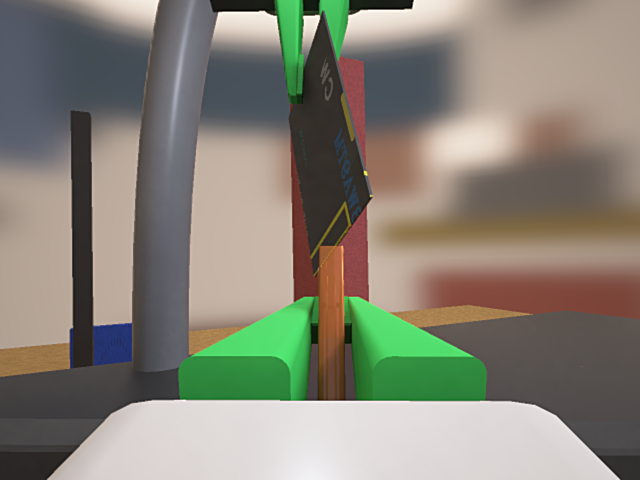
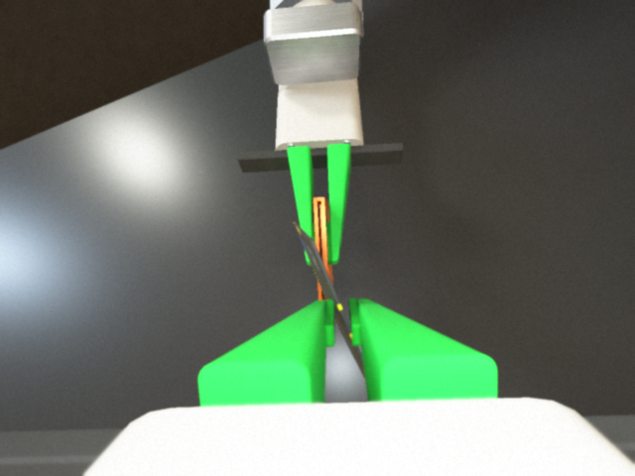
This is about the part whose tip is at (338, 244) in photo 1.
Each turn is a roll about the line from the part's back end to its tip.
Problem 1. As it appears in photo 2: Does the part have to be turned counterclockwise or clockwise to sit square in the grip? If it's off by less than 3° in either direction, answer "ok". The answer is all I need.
Clockwise
